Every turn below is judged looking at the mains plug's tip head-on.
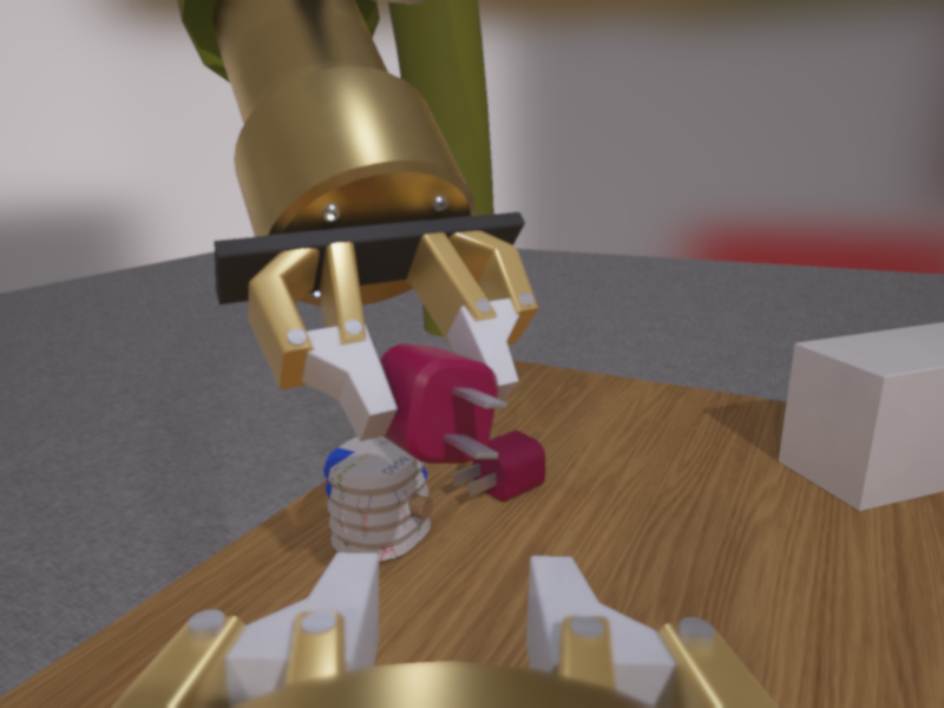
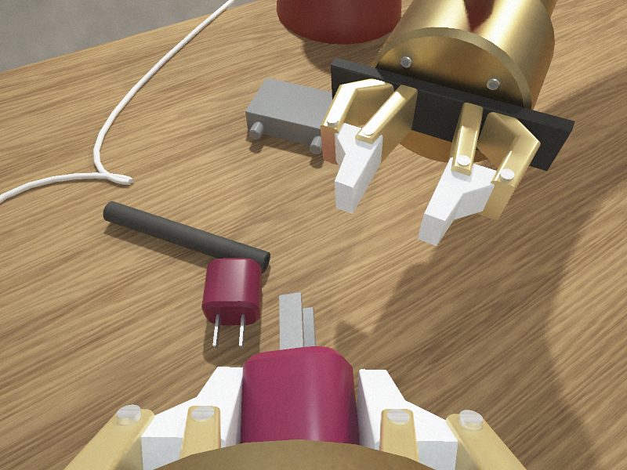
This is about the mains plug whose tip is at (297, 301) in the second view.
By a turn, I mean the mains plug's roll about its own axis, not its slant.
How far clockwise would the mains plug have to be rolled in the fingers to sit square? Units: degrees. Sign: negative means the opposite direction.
-16.8
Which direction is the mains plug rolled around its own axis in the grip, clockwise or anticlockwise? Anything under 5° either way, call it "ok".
clockwise
